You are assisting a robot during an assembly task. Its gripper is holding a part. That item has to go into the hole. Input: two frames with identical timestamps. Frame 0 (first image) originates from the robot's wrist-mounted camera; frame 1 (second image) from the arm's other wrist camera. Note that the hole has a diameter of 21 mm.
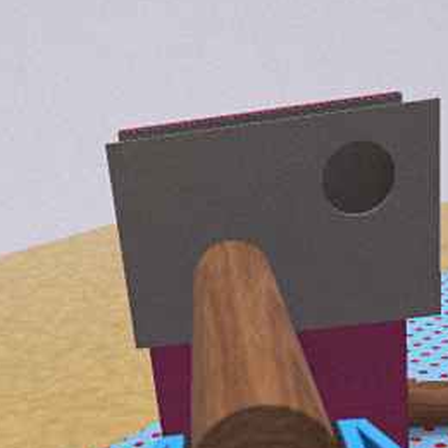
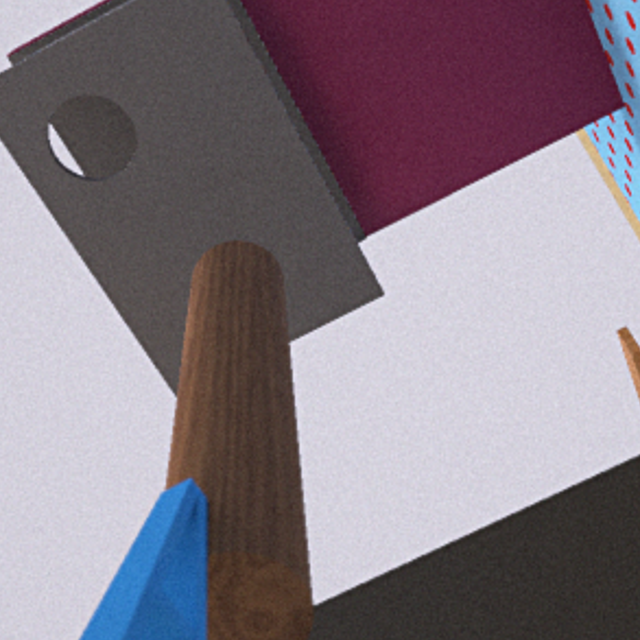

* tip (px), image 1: (232, 279)
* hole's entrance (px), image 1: (358, 178)
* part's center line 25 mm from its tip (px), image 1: (237, 305)
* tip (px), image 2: (238, 283)
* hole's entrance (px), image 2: (92, 138)
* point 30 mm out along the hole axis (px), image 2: (71, 176)
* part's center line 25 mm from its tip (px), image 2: (237, 332)
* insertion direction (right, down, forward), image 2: [-0.10, -0.40, 0.91]
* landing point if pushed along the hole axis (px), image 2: (238, 240)
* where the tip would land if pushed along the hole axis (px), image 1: (228, 256)

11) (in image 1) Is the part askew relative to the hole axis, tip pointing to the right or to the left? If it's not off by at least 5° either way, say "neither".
neither

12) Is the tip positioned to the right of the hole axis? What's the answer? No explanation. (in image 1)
no

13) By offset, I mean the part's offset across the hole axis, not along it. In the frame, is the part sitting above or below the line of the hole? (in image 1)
Below

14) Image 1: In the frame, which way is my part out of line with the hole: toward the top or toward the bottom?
bottom

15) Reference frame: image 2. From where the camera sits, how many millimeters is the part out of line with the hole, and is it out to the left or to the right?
39.7 mm, to the right
